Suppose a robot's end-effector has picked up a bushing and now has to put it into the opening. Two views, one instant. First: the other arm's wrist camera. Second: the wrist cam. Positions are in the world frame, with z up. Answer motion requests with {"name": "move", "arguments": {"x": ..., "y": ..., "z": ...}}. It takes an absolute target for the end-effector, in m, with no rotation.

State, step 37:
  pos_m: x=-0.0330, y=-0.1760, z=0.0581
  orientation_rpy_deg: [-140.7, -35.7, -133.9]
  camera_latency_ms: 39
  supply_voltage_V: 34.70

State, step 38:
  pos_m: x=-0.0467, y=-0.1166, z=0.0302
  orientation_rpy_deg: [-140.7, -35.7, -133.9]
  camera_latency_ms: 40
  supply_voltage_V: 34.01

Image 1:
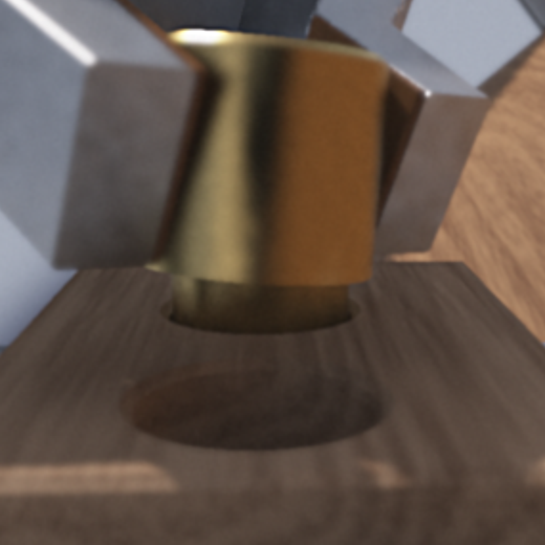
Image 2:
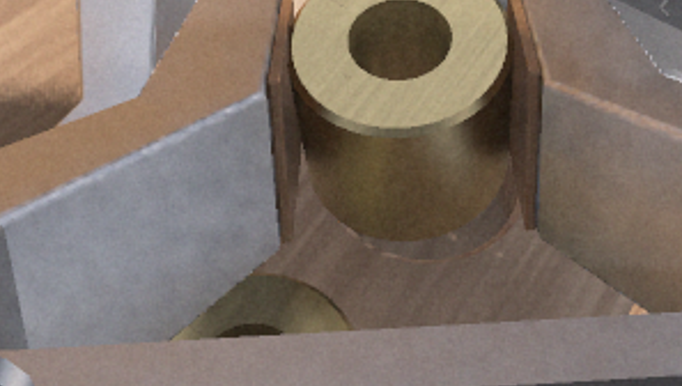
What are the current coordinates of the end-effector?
x=-0.0467, y=-0.1166, z=0.0302
